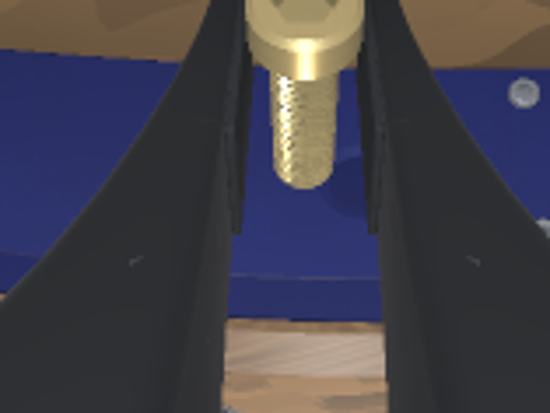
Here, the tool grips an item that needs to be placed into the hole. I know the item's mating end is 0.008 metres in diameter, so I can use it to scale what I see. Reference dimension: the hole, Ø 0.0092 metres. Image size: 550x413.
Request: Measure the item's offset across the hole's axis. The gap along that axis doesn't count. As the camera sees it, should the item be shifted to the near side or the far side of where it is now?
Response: the far side
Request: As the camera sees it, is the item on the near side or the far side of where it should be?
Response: the near side
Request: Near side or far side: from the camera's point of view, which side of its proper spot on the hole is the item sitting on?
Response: Near side
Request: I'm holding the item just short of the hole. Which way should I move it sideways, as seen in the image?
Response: Right.
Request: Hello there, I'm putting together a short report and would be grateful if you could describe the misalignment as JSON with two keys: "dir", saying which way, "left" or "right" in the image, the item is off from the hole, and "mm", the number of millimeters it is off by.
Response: {"dir": "left", "mm": 8.0}
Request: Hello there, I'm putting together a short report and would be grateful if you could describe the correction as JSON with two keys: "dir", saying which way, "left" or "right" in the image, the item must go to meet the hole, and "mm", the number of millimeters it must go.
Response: {"dir": "right", "mm": 8.0}
